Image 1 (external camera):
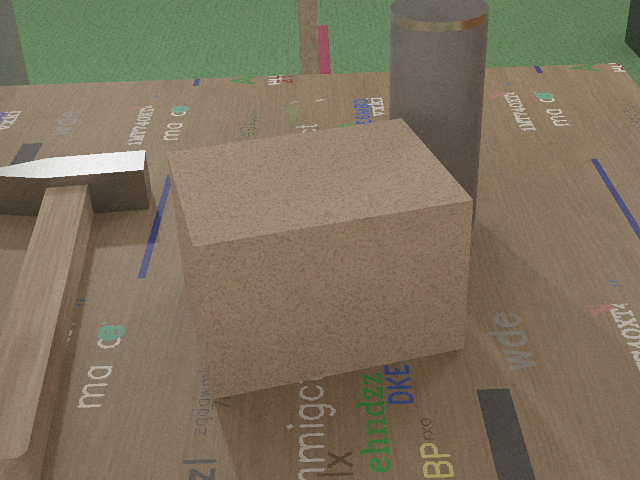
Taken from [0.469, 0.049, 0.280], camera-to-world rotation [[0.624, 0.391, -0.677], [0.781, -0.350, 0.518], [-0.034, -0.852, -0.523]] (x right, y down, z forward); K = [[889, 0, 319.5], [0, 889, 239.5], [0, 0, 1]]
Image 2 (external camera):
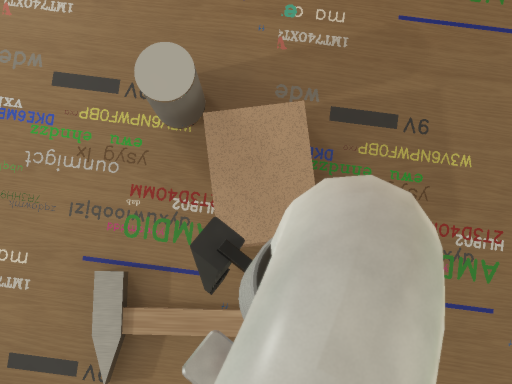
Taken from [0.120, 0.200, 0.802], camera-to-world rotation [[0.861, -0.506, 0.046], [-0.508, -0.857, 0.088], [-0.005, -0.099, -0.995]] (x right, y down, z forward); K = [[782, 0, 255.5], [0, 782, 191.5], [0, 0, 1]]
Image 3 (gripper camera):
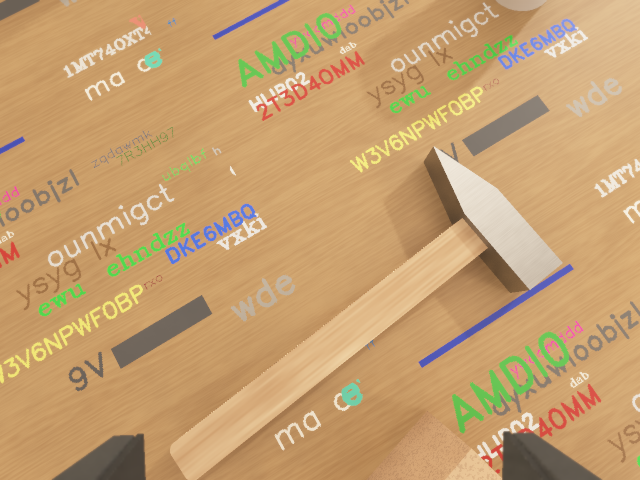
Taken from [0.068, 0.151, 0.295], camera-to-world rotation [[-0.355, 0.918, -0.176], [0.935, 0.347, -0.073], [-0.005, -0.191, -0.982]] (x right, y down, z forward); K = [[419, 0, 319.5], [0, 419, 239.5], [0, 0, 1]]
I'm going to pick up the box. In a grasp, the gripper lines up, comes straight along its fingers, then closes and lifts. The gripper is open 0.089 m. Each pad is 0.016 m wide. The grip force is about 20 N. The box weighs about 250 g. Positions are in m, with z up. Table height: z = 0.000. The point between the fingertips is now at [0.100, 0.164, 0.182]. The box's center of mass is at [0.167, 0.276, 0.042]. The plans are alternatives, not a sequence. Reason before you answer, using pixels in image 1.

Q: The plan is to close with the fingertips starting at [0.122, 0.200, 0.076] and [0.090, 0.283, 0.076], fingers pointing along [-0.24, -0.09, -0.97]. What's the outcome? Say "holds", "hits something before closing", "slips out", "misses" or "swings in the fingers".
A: Open fingertips: [125, 208] and [233, 136]
Their height above the table: 0.076 m
Way in: clear.
The fingers overlap it by 0.011 m from their tips.
They meet a corner or a slope.
That's too steep for friction to hold.
Answer: slips out

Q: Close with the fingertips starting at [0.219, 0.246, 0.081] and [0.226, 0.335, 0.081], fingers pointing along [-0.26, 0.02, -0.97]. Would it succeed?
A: Open fingertips: [331, 244] and [488, 184]
Their height above the table: 0.081 m
Way in: clear.
The fingers overlap it by 0.005 m from their tips.
They meet a corner or a slope.
That's too steep for friction to hold.
Answer: No
